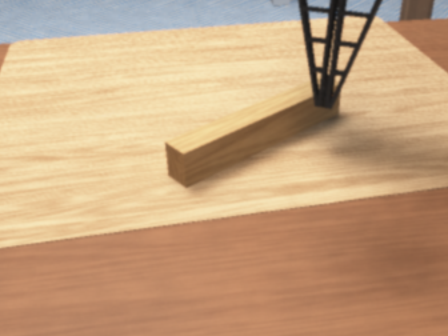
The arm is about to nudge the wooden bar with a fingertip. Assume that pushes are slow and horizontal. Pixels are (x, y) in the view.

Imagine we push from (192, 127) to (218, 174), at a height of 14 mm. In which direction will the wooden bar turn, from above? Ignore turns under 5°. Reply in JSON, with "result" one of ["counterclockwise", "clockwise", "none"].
{"result": "counterclockwise"}
